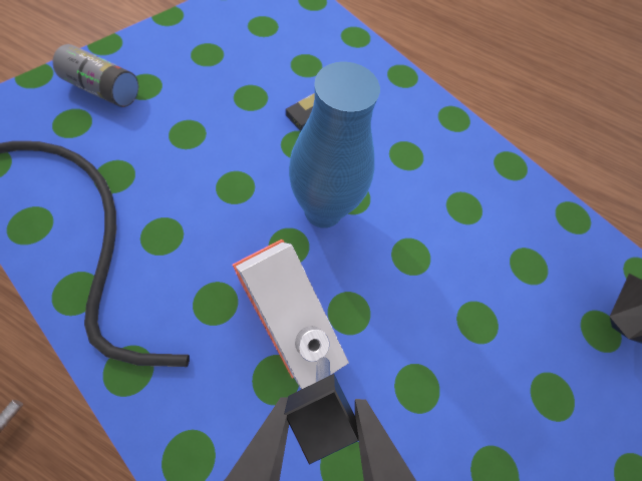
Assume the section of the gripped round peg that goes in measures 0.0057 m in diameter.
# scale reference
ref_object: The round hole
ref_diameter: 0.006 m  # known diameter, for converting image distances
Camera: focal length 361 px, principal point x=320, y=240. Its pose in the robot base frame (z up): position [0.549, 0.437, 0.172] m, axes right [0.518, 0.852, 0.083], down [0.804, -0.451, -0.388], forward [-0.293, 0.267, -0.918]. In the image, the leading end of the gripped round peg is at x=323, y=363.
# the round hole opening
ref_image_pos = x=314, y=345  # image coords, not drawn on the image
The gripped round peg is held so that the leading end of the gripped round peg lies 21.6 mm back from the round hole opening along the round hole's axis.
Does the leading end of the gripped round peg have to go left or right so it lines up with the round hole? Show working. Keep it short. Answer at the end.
Tip at x=323, y=363, round hole at x=314, y=345
Gap along the axis ≈ 21.6 mm
Pushed straight in, it lands at x=309, y=347
Its miss has a component of 5.3 px left
Scale that way ≈ 1.95 px/mm
Offset = 5.3 / 1.95 = 2.7 mm
=> Right

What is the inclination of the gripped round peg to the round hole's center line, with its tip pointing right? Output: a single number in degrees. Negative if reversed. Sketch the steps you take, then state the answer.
Tip at x=323, y=363
50 mm back along its center line: x=322, y=421
If it were straight, that would be at x=376, y=422
The difference has a component of 51.8 px left
At about 3.12 px/mm, that's 51.8 / 3.12 = 16.6 mm
Its back end leans asin(16.6 / 50) = 19° that way, so its tip points right
=> +19

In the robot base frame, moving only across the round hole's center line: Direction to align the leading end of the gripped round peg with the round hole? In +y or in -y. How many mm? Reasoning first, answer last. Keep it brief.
Move right ≈ 2.7 mm, along [0.39, 0.90, -0.21]
Move down in the image ≈ -0.5 mm, along [0.79, -0.44, -0.43]
y: 2.7 × 0.9 + -0.5 × -0.44 = 2.7 mm
=> +y, 2.7 mm

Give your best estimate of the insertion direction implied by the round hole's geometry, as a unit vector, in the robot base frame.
[-0.47, 0.00, -0.88]

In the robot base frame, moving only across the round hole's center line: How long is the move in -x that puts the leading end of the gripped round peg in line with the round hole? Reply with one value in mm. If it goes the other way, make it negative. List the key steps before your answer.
Move right ≈ 2.7 mm, along [0.39, 0.90, -0.21]
Move down in the image ≈ -0.5 mm, along [0.79, -0.44, -0.43]
x: 2.7 × 0.39 + -0.5 × 0.79 = 0.7 mm
=> -0.7

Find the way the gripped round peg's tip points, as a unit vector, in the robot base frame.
[-0.29, 0.28, -0.91]

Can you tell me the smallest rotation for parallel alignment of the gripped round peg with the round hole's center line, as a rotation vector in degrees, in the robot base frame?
[-15, 10, 8]

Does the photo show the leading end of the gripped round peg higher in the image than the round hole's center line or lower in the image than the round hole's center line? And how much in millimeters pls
Lower, 0.5 mm
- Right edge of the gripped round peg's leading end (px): x=330, y=363
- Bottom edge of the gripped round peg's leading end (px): x=323, y=369
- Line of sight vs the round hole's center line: 25 degrees
